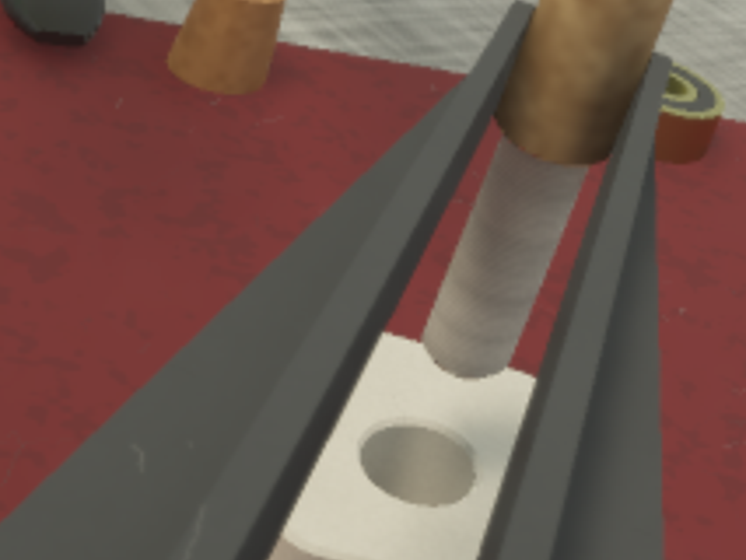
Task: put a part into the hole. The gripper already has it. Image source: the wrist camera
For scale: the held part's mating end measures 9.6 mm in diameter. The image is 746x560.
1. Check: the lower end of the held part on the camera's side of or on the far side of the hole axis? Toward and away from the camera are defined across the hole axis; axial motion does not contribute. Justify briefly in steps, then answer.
Bottom at (462, 358), hole at (420, 460)
Gap along the axis ≈ 11.5 mm
Pushed straight in, it lands at (425, 450)
Its miss has a component of 10.9 px away from the camera
Scale that way ≈ 6.19 px/mm
Offset = 10.9 / 6.19 = 1.8 mm
Answer: Far side
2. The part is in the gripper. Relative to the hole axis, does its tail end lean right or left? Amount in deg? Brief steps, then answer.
Bottom at (462, 358)
30 mm back along its center line: (562, 110)
If it were straight, that would be at (562, 108)
The difference has a component of 0.1 px right
At about 9.7 px/mm, that's 0.1 / 9.7 = 0.0 mm
Its tail end leans asin(0.0 / 30) = 0° that way
Answer: 0 degrees
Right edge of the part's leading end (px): (492, 368)
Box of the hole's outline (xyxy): [362, 420, 477, 502]
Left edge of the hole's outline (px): (364, 440)
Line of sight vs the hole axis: 54 degrees
